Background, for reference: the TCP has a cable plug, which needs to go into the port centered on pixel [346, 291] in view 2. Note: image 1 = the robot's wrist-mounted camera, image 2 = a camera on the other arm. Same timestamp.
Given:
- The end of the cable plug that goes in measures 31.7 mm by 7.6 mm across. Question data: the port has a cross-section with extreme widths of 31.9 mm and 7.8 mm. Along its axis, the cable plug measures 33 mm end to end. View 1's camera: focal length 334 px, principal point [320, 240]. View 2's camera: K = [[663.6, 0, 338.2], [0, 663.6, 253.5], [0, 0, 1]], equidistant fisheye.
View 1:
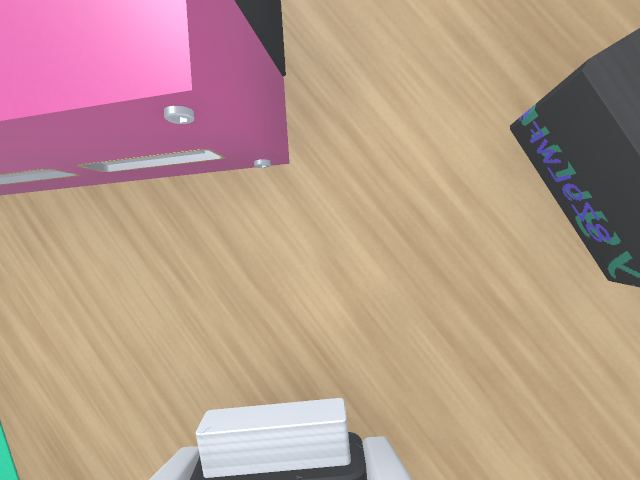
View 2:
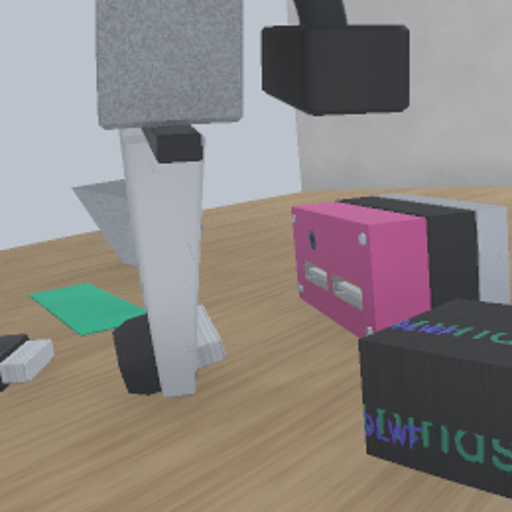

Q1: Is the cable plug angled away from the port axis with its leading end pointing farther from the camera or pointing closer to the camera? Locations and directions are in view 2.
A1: Closer
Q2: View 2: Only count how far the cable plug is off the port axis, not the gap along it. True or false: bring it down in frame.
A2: False
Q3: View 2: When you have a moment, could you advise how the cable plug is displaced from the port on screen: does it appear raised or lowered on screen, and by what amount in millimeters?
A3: Lowered, 6.1 mm
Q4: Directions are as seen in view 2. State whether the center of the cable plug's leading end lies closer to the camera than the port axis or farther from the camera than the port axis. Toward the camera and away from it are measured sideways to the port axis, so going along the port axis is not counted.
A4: Closer
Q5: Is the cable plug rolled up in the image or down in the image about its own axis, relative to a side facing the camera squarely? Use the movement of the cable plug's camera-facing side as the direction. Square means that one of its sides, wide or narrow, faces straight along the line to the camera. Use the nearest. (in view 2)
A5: Down
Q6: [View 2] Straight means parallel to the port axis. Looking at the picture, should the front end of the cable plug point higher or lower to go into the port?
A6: lower
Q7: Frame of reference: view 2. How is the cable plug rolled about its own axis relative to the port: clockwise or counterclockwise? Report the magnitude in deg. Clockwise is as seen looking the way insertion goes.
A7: Clockwise, 10°
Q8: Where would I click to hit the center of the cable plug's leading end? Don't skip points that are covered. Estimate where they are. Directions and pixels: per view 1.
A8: [272, 414]
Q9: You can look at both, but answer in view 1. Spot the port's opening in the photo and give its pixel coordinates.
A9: [151, 161]
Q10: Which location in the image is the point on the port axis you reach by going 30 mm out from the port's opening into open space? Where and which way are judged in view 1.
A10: [160, 291]
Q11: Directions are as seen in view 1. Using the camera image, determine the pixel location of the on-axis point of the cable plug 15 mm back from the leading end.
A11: [281, 474]
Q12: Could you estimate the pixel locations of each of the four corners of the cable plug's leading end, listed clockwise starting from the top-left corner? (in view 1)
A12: [206, 409], [344, 396], [347, 420], [193, 434]
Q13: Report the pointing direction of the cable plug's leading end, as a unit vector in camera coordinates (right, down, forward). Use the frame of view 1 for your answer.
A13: [-0.10, -0.98, -0.17]
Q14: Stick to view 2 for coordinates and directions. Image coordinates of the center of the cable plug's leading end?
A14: [213, 329]
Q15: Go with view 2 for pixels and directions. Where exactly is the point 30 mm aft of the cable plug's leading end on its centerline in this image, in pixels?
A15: [129, 358]
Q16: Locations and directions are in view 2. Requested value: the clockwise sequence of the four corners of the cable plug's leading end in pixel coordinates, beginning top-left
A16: [201, 302], [221, 339], [227, 359], [207, 321]
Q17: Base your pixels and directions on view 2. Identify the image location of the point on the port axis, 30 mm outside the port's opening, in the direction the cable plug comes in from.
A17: [273, 303]
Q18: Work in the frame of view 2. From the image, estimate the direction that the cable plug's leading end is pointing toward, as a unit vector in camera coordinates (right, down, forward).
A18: [0.91, -0.30, 0.29]
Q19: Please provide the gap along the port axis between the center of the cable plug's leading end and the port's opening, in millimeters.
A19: 57.5 mm
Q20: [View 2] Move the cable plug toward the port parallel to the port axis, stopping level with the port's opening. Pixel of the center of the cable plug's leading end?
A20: [371, 303]
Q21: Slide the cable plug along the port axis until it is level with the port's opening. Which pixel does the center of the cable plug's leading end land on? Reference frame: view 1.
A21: [254, 149]
